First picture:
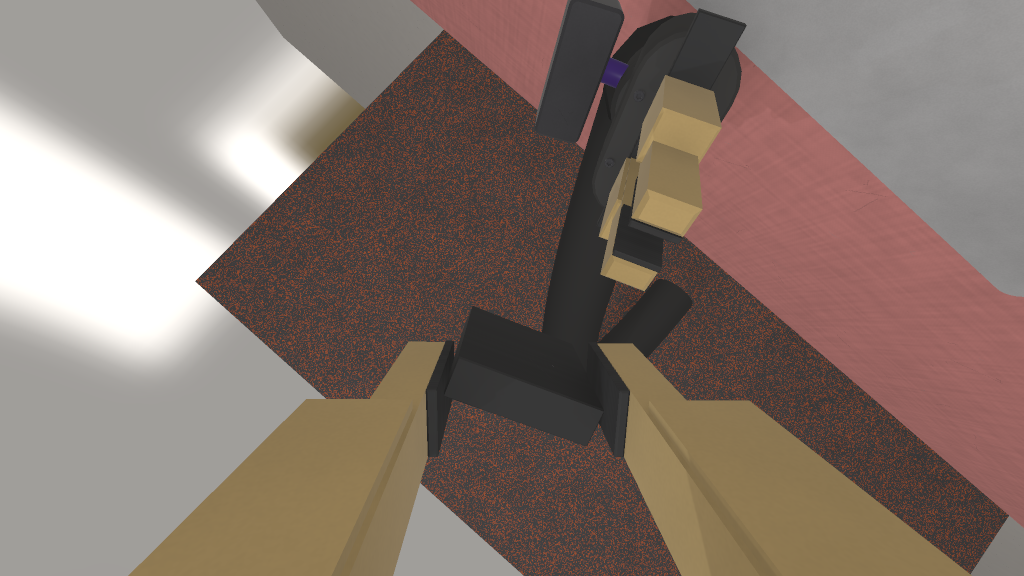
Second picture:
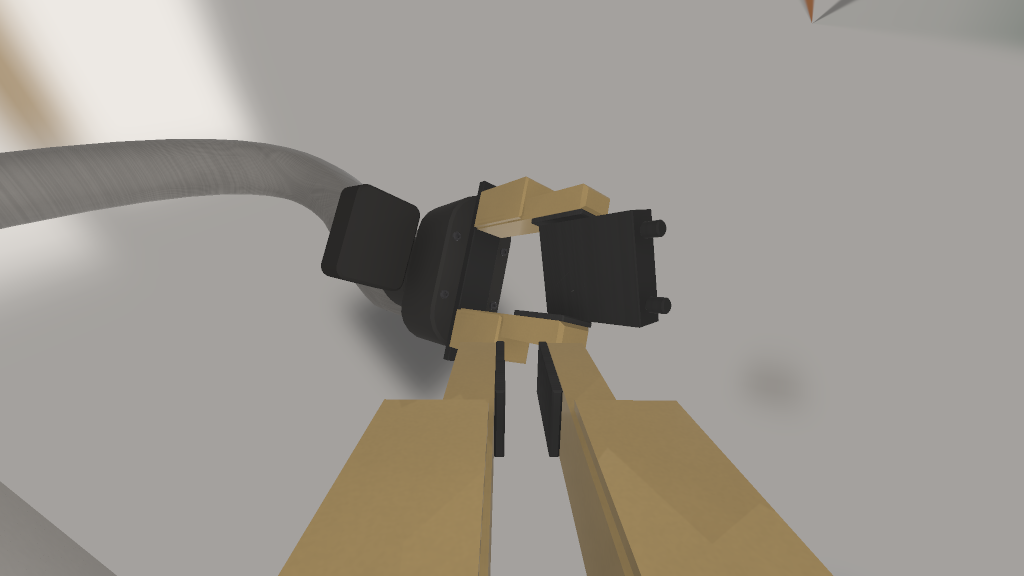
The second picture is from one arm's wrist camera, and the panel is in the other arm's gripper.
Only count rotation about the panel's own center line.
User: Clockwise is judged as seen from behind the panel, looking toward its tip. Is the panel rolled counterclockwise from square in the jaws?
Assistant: No
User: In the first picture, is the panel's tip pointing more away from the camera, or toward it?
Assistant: Away
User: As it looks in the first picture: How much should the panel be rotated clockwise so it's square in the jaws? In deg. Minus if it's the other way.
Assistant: -21
